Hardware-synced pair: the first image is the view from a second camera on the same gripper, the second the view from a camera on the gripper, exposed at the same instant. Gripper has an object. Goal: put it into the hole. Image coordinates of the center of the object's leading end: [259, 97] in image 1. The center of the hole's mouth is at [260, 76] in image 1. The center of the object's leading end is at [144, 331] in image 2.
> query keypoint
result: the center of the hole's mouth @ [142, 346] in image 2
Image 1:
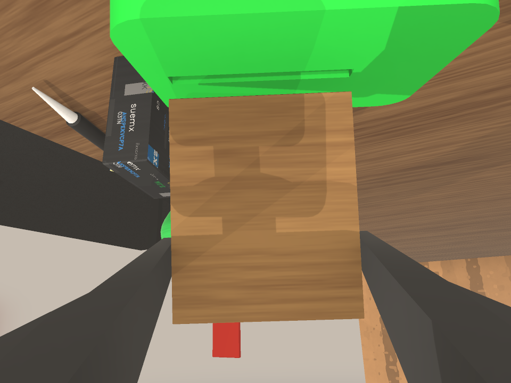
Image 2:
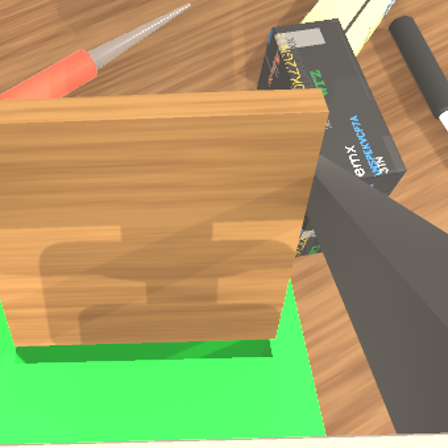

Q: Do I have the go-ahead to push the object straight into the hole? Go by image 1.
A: Yes. It's lined up and straight, so push it straight in.
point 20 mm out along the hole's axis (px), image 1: [262, 135]
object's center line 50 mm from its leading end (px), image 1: [265, 248]
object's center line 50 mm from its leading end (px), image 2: [139, 194]
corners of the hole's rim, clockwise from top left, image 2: [17, 336], [267, 329], [272, 356], [14, 363]
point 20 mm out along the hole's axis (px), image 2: [140, 302]
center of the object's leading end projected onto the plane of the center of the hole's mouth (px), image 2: [144, 346]
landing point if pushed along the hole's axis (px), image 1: [258, 77]
